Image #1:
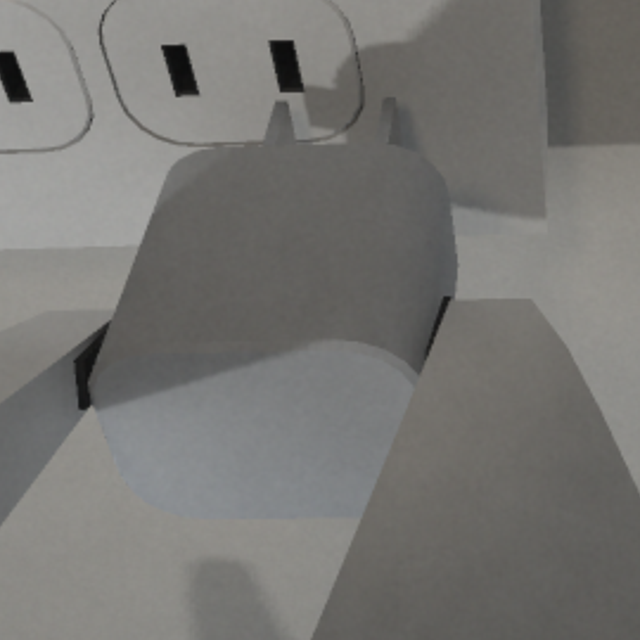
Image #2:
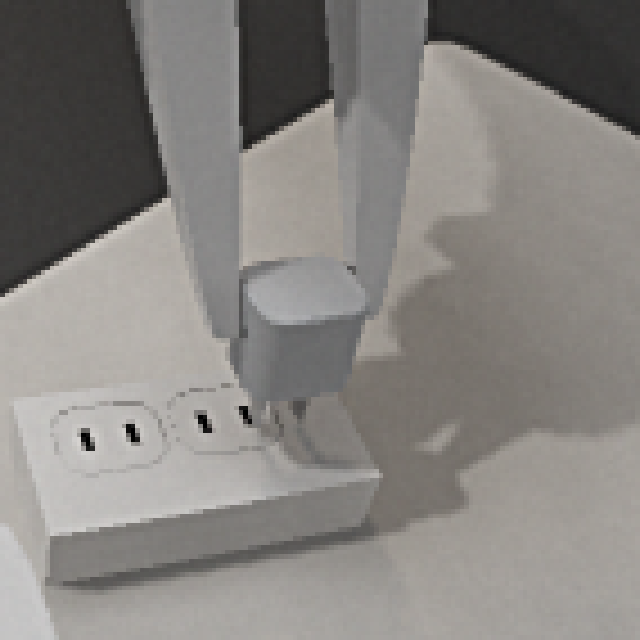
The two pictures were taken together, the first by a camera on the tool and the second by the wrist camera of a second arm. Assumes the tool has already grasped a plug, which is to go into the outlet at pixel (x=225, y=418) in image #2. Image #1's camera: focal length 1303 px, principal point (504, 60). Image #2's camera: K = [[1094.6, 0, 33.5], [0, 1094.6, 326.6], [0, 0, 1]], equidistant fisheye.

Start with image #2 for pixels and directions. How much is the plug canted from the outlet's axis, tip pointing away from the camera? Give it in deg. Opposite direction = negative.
-2
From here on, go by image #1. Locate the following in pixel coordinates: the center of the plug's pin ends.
(339, 118)
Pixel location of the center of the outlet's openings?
(233, 68)
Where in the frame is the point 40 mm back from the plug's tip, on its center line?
(278, 386)
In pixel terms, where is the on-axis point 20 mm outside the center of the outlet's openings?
(197, 186)
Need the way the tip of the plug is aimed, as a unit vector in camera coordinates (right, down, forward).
[0.04, -0.59, 0.81]
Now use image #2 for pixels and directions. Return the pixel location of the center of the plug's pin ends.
(275, 417)
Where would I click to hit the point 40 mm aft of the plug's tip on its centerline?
(301, 305)
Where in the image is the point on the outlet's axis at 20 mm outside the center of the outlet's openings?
(237, 367)
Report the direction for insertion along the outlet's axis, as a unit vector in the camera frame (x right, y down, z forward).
[-0.03, 0.73, 0.68]
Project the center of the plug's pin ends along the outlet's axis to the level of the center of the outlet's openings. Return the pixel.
(273, 426)
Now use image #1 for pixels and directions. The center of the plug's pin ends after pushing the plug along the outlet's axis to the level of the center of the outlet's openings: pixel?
(343, 100)
